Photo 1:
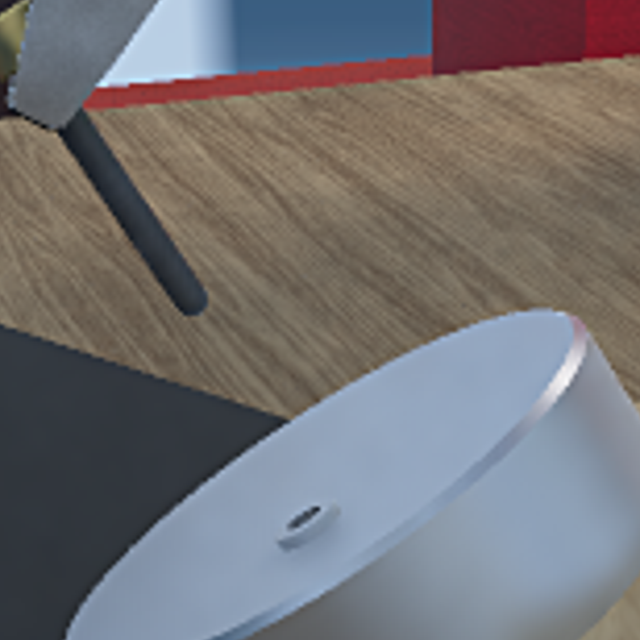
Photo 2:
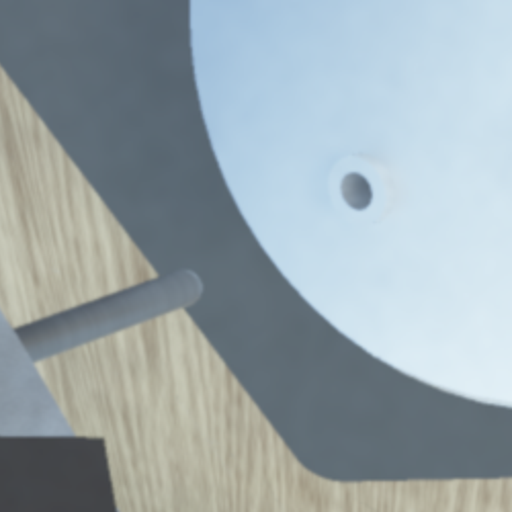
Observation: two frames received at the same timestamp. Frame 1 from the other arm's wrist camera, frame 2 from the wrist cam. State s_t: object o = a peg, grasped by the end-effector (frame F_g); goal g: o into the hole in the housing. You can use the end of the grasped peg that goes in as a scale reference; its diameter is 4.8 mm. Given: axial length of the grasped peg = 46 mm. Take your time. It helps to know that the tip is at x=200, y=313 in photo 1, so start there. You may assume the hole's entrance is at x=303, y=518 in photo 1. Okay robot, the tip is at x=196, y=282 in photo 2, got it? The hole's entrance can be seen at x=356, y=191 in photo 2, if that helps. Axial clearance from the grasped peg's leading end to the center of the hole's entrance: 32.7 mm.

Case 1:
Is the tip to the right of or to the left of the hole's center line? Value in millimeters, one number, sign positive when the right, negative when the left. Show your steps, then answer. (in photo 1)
Tip at x=200, y=313, hole at x=303, y=518
Gap along the axis ≈ 32.7 mm
Pushed straight in, it lands at x=330, y=504
Its miss has a component of 29.5 px to the right
Scale that way ≈ 7.01 px/mm
Offset = 29.5 / 7.01 = 4.2 mm
Final answer: 4.2
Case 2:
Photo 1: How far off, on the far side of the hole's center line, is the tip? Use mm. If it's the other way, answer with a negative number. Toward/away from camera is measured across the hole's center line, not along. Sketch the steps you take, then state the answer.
Photo 1: tip at x=200, y=313, hole at x=303, y=518
Photo 2: tip at x=196, y=282, hole at x=356, y=191
Let g be the gap along the axis, d the offset away from photo 1's camera, and s the offset to the right in photo 1
s ≈ 4.2 mm
In photo 1 it looks 31.1 mm out along the axis: 0.97 g + 0.25 d = 31.1
In photo 2 it looks 4.5 mm across the axis (down is positive): -0.7 d + 0.71 s = 4.5
Solving: g = 32.6 mm, d = -2.2 mm
Final answer: -2.2
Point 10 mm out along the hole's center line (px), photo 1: x=265, y=461
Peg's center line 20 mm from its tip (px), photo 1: x=116, y=189
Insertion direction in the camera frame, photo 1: [0.54, 0.79, 0.30]
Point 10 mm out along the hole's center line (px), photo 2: x=305, y=208
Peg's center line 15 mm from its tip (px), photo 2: x=103, y=316
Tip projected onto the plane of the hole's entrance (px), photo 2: x=374, y=218
